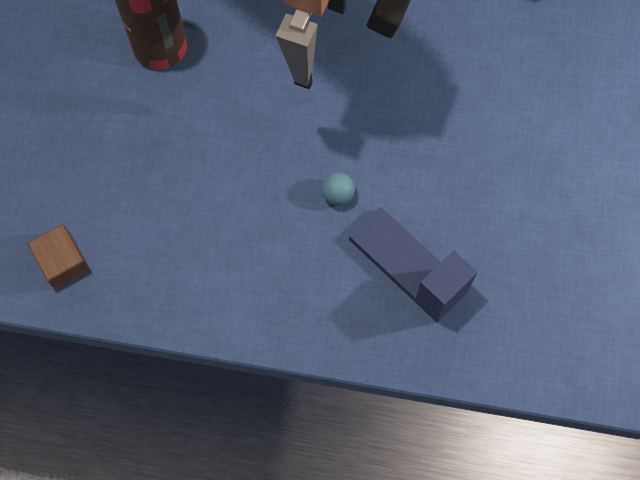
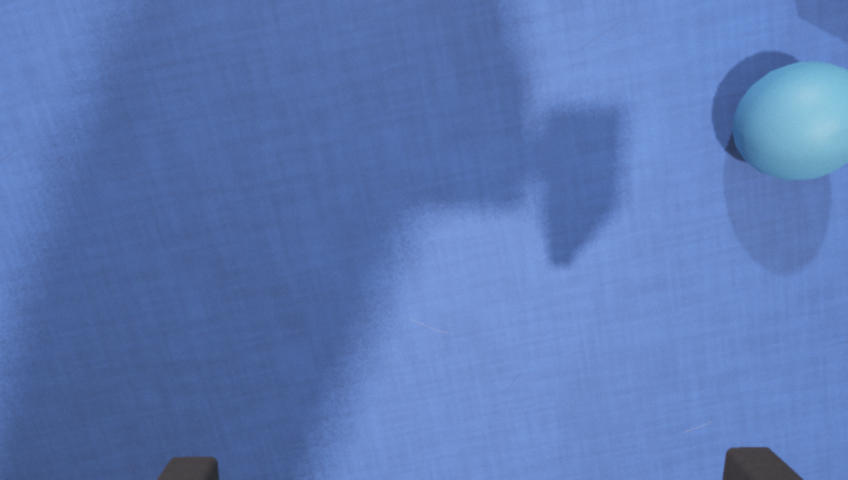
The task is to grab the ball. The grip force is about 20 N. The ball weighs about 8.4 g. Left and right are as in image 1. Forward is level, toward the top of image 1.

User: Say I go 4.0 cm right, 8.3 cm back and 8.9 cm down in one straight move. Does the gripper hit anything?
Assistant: Yes.
